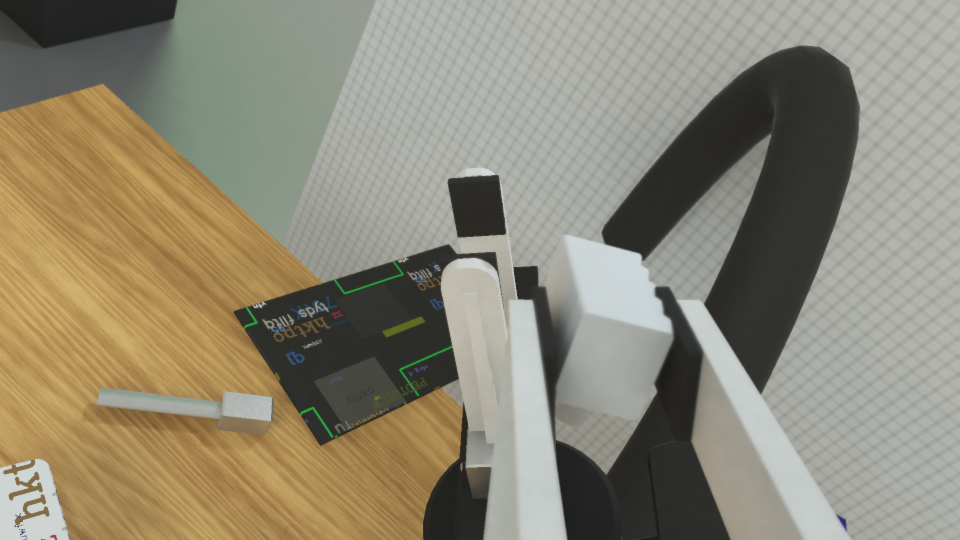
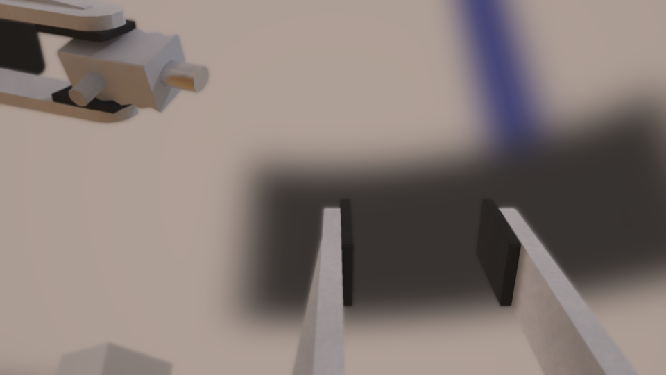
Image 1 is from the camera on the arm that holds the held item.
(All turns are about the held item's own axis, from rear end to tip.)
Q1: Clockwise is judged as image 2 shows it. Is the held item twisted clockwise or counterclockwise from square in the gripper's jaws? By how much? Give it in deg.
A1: counterclockwise, 15.6°
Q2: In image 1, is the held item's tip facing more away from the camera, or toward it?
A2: away
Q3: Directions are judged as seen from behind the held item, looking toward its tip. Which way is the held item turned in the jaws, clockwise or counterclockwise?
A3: clockwise
